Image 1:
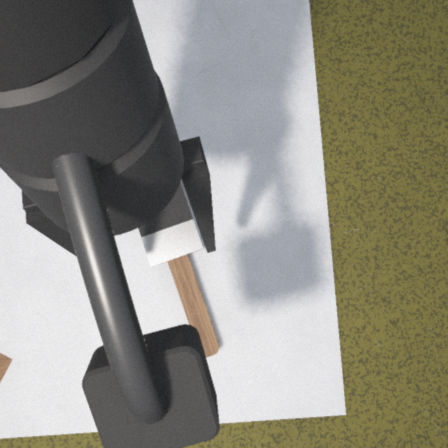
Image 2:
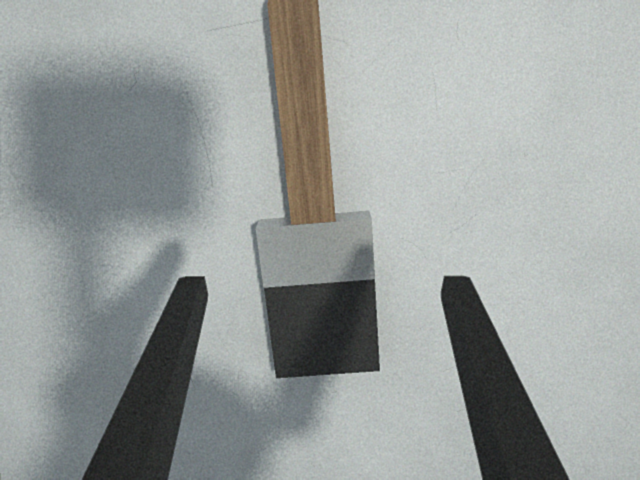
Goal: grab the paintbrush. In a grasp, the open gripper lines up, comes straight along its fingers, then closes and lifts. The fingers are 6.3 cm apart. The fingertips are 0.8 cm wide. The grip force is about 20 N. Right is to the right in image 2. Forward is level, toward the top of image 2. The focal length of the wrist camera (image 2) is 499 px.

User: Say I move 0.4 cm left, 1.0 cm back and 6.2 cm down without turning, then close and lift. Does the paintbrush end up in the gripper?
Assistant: No.

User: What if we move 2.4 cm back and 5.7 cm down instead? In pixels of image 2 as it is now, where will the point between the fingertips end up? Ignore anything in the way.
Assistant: (323, 283)

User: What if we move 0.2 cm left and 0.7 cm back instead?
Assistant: (318, 310)

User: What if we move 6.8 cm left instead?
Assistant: (70, 284)

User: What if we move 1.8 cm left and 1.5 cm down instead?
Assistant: (263, 264)

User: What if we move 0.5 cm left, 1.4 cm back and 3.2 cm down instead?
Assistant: (309, 285)

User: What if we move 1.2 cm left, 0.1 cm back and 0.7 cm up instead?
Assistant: (276, 300)

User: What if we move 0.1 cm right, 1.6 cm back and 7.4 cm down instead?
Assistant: (326, 249)
